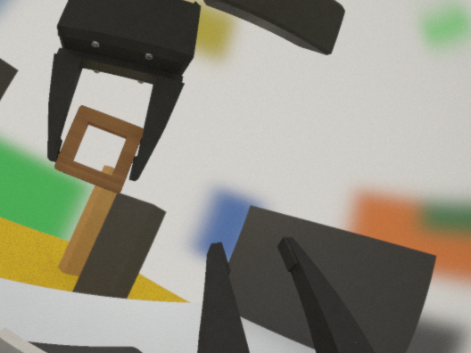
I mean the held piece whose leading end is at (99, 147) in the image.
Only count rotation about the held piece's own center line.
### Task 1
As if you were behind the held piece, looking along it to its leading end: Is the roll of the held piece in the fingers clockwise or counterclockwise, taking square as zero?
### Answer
Counterclockwise
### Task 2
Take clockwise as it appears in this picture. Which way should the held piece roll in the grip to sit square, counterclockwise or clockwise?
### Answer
Counterclockwise
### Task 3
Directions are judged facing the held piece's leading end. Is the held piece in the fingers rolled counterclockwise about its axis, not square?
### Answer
No
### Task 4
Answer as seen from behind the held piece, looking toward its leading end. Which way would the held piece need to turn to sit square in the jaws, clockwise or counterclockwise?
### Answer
Clockwise
